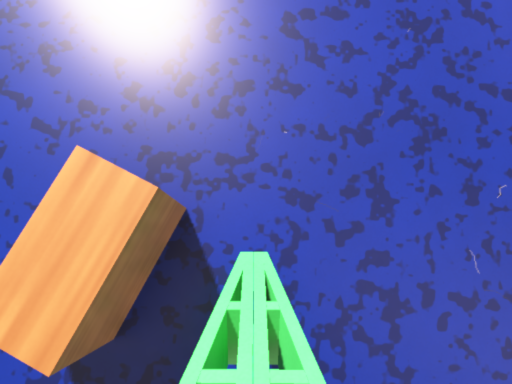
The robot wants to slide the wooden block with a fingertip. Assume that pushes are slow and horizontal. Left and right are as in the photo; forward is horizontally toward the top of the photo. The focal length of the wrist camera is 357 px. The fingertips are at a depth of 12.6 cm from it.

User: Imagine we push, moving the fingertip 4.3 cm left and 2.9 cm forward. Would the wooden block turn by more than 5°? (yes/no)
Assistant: yes

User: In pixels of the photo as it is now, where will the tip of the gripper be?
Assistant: (136, 192)

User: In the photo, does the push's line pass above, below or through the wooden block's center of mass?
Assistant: Above it

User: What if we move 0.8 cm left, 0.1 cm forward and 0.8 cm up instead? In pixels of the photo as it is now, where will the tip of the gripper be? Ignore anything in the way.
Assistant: (229, 271)

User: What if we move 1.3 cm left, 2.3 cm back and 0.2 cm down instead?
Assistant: (215, 341)

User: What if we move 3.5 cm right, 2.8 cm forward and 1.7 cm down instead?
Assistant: (337, 201)

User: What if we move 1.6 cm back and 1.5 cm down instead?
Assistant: (253, 312)
